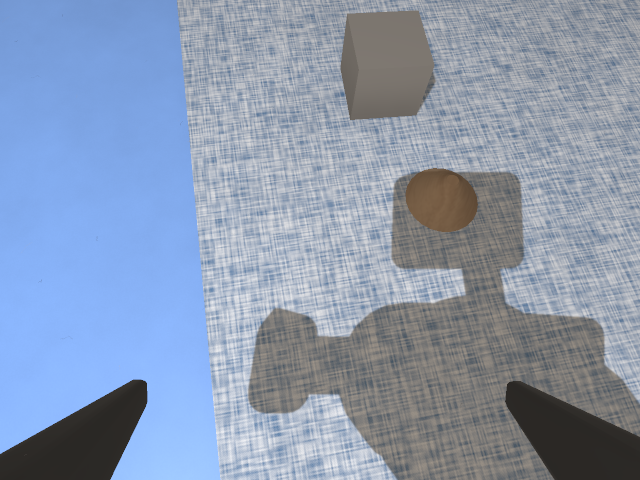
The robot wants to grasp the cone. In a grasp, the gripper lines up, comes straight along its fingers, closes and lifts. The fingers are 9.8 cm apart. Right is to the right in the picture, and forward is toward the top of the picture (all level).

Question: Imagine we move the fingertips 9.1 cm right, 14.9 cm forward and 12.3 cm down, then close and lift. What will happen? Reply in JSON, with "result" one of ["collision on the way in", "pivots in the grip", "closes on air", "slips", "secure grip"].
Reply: {"result": "slips"}
